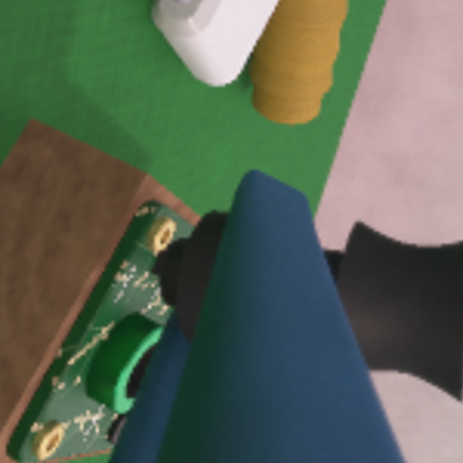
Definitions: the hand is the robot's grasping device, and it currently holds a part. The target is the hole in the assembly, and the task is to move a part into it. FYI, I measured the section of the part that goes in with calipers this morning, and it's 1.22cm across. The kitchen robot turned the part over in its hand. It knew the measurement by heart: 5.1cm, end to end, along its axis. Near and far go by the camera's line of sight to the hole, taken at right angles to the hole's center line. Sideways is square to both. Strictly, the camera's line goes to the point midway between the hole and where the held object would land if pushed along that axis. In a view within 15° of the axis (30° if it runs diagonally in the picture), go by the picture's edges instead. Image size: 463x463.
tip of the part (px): [175, 271]
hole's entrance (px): [143, 370]
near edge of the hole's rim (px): [133, 367]
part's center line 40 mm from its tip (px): [401, 306]
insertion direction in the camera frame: [-0.88, -0.39, 0.25]
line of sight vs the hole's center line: 71°
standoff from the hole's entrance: 0.005 m
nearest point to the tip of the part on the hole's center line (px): [162, 381]
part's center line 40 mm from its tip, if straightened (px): [382, 377]
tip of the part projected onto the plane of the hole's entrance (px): [153, 260]
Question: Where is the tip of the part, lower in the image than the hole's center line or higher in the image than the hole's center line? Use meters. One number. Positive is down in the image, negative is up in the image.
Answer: -0.018
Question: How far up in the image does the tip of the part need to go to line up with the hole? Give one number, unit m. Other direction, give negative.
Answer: -0.018
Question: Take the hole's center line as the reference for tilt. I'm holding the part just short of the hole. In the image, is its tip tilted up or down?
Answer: Down
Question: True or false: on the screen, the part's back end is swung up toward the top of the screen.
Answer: True
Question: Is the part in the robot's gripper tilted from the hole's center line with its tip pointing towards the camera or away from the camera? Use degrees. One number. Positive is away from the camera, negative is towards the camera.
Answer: 7
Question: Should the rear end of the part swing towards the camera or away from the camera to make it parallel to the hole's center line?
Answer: away
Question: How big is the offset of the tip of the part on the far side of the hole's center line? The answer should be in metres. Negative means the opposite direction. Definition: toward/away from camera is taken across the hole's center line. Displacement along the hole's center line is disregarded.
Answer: -0.025
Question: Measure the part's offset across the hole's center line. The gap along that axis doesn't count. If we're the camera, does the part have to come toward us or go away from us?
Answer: away from us
